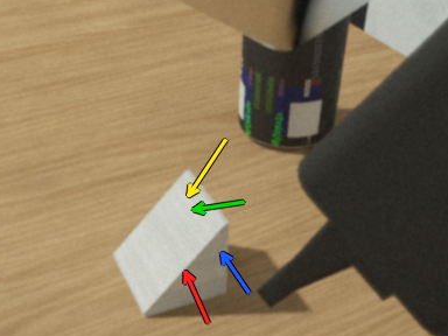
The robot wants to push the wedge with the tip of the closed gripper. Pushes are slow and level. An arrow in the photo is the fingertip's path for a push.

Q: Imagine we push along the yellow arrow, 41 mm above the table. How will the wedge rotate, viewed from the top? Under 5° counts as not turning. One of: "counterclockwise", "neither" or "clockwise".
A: counterclockwise
